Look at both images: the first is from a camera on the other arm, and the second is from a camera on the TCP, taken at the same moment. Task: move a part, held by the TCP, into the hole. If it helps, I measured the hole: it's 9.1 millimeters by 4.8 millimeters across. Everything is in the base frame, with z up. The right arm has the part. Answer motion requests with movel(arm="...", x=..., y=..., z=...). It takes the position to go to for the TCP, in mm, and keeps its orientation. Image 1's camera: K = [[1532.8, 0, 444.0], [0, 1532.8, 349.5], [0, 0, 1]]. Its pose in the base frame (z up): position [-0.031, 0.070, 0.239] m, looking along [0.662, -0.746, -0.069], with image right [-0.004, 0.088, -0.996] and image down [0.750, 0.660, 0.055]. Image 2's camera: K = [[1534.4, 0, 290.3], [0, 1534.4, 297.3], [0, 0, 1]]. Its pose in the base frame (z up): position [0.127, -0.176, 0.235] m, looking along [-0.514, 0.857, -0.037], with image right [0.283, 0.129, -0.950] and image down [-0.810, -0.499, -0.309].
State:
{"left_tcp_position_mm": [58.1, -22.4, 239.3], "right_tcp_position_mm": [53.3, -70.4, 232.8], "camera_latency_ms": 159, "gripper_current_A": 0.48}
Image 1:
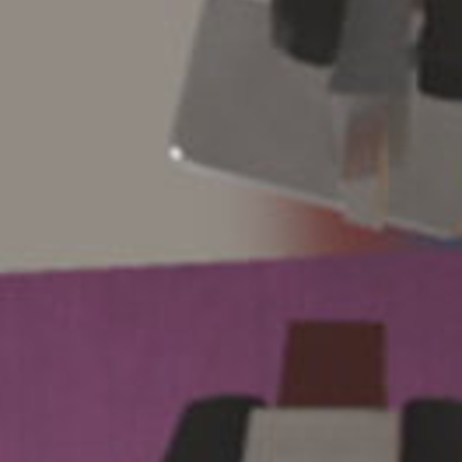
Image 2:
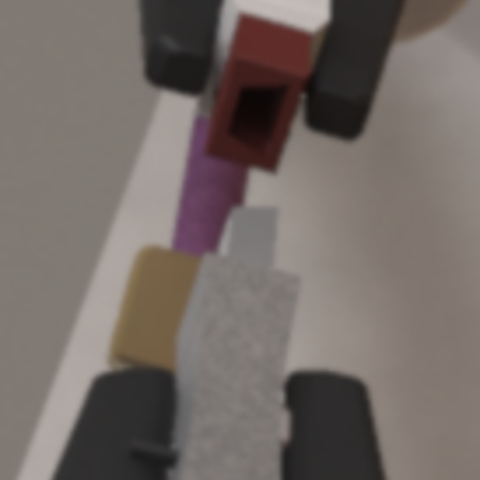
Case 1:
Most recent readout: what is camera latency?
159 ms

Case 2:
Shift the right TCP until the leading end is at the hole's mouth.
movel(arm="right", x=53.1, y=-45.6, z=235.8)

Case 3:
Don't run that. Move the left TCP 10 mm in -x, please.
movel(arm="left", x=48.1, y=-22.4, z=239.3)
